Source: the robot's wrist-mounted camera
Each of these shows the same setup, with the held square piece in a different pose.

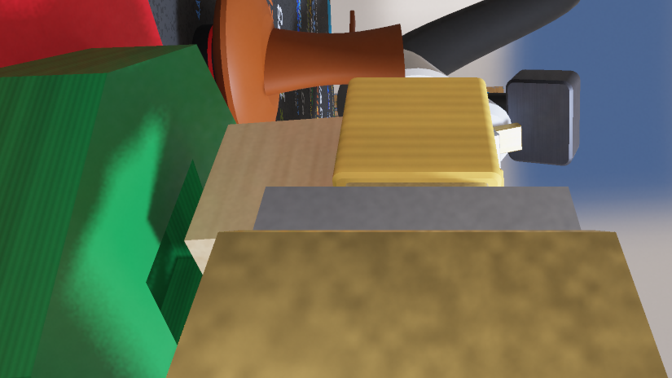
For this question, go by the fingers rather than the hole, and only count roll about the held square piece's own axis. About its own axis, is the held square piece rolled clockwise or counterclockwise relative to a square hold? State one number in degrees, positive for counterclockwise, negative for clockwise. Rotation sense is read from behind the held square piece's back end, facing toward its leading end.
0
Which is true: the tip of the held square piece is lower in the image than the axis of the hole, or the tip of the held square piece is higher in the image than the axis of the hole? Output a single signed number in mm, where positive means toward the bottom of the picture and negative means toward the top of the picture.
-5.4
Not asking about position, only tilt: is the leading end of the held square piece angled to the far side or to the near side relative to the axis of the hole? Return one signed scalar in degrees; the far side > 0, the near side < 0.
5
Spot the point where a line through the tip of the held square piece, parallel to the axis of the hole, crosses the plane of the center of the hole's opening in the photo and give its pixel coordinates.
(188, 231)

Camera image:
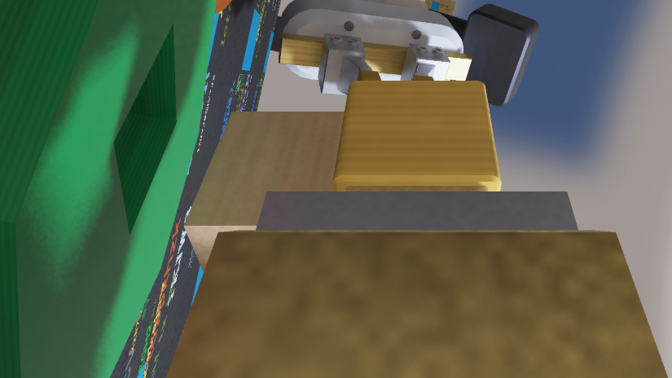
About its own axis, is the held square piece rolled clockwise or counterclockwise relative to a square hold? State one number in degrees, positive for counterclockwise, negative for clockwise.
0
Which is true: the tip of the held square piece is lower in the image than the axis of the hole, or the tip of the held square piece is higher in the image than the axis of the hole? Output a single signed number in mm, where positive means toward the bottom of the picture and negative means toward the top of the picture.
10.7
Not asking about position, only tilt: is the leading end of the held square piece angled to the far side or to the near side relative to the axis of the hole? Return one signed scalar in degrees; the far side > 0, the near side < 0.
14
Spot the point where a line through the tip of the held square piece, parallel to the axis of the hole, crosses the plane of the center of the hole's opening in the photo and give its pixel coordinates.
(127, 199)

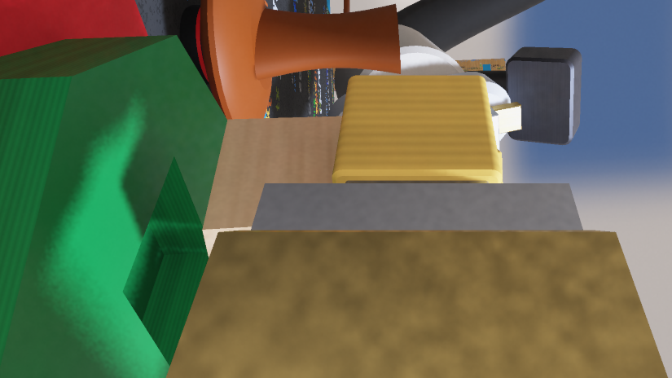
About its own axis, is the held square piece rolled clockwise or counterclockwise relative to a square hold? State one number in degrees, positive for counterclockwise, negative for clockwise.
-4
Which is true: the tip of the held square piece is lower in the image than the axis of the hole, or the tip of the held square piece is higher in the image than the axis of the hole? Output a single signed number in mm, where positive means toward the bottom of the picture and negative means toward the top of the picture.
-5.1
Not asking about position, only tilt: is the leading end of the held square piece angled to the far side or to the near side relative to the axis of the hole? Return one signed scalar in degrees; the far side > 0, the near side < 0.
-6
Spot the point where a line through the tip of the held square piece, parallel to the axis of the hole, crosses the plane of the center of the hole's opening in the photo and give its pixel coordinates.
(163, 233)

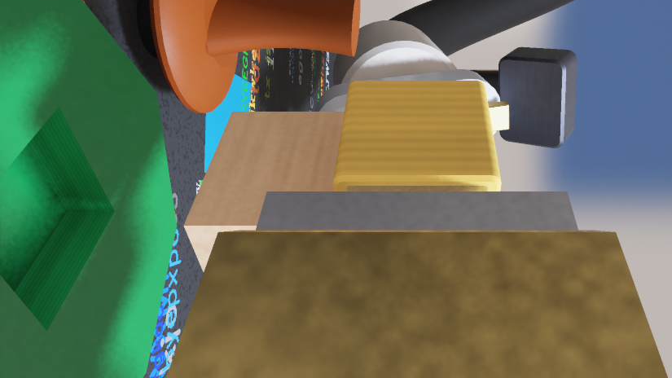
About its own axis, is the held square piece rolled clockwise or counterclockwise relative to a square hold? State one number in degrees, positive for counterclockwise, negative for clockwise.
0
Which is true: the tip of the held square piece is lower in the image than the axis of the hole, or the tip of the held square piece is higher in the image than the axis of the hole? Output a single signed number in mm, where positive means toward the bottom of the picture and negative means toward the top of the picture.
0.0
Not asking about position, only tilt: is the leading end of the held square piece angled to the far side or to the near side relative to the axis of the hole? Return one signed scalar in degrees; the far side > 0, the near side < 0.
0
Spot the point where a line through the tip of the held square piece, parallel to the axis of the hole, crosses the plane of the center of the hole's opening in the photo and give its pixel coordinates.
(52, 217)

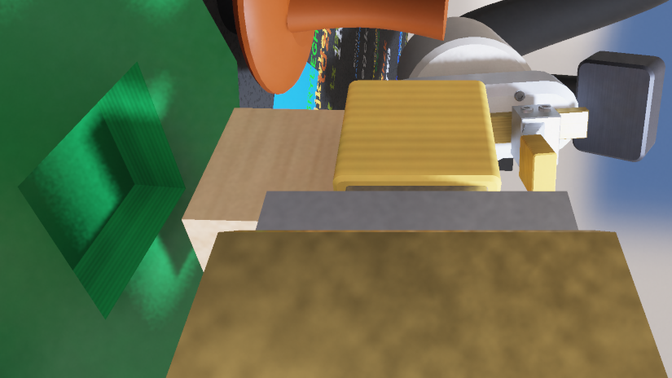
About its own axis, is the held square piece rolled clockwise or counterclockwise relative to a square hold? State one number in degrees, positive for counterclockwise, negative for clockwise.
0
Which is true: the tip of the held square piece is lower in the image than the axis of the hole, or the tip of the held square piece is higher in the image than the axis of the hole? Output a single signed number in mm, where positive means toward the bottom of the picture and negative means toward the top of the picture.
2.2
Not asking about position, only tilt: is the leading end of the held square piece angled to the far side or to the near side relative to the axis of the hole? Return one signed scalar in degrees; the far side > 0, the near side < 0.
-3
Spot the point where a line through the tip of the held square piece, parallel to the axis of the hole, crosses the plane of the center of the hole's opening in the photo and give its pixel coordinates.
(171, 207)

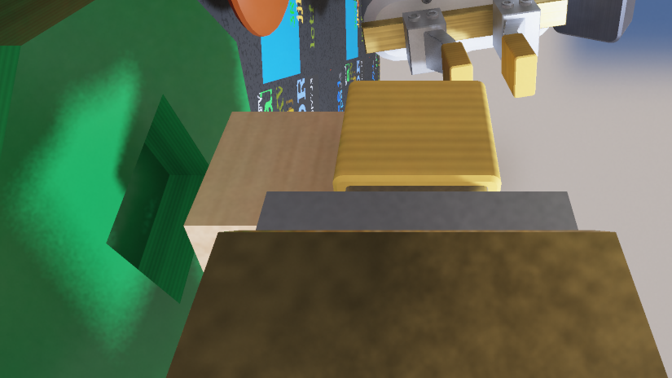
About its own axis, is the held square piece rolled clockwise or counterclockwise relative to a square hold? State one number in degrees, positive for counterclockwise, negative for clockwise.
0
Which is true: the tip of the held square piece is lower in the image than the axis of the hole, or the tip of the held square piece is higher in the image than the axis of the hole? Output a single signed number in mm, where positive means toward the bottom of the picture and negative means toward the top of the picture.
2.0
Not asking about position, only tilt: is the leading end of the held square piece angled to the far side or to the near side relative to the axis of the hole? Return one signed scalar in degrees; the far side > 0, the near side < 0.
-2
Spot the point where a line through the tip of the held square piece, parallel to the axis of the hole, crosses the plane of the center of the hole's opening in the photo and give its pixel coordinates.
(167, 216)

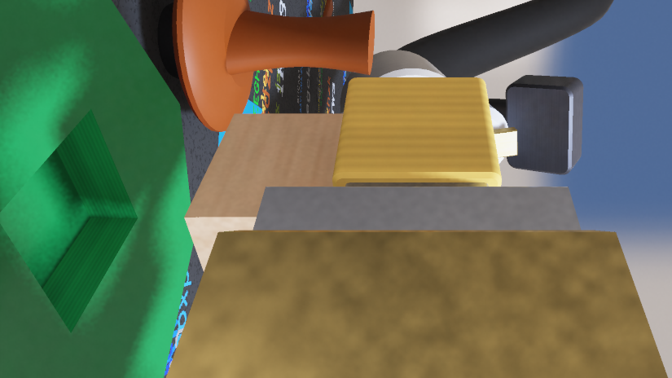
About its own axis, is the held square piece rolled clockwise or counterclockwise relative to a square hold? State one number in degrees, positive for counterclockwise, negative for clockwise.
-4
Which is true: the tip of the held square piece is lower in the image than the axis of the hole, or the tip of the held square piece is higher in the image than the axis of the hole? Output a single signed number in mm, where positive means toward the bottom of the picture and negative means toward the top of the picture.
0.0
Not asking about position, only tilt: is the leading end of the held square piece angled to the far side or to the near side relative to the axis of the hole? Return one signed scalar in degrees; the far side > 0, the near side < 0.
0
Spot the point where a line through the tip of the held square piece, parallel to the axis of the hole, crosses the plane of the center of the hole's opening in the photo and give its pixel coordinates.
(81, 217)

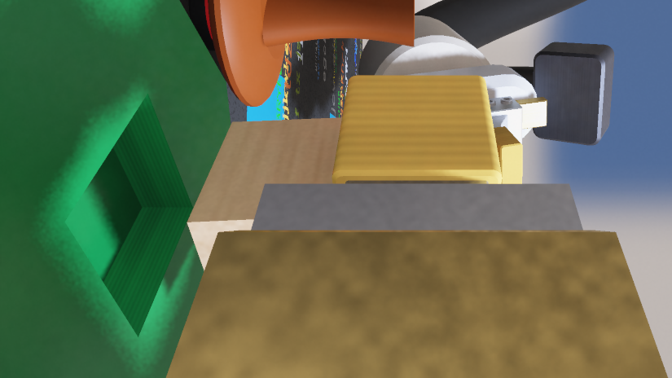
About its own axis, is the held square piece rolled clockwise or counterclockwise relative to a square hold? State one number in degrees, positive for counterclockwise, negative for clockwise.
-6
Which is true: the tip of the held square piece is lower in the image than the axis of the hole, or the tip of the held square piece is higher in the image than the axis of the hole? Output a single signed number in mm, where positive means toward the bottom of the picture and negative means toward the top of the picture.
1.9
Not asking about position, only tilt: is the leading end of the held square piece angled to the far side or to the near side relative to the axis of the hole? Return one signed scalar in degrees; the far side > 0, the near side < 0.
-1
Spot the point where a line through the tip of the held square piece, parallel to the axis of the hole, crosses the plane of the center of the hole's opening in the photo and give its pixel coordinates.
(164, 226)
